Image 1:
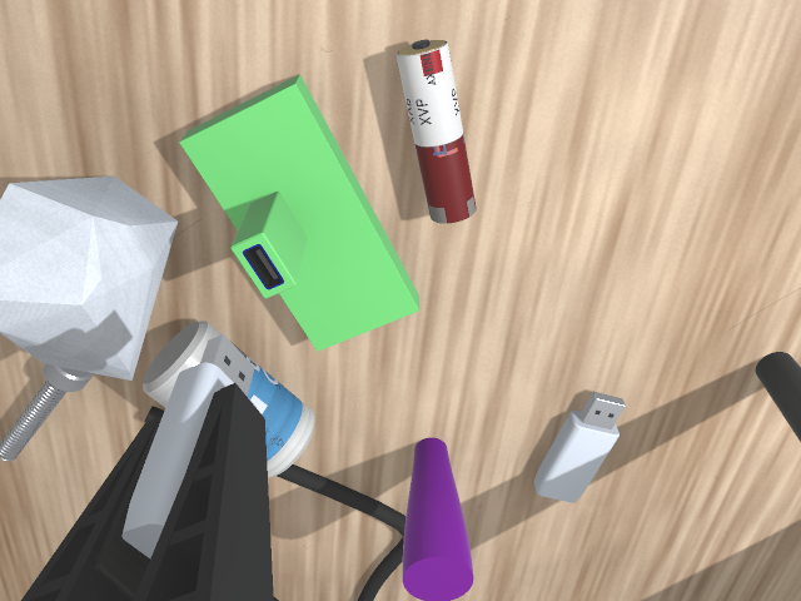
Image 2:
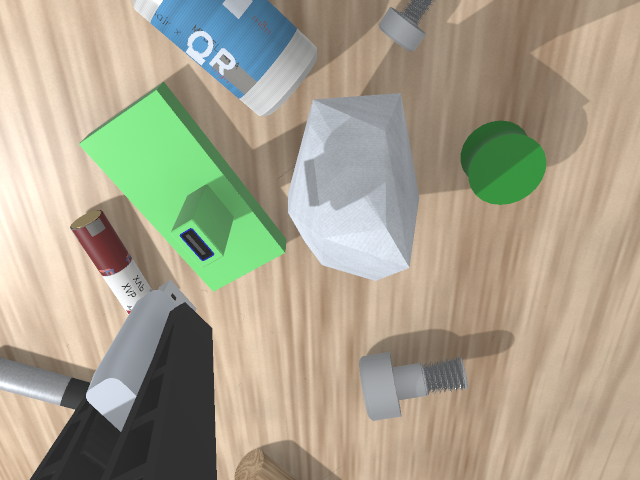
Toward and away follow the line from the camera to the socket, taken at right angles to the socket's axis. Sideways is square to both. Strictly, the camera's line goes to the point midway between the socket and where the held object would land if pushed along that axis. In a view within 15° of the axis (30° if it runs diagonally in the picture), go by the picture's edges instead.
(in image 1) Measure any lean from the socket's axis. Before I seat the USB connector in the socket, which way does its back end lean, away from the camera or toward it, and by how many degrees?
Away from the camera, by 8.2 degrees.
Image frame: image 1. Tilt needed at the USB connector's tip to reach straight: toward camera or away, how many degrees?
Away, 8.2°
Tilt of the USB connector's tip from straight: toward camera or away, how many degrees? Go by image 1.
Toward, 8.2°
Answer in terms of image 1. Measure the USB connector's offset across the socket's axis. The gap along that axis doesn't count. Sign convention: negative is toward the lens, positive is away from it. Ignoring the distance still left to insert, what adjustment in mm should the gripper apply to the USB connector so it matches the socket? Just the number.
-3.7
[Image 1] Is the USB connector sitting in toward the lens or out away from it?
out
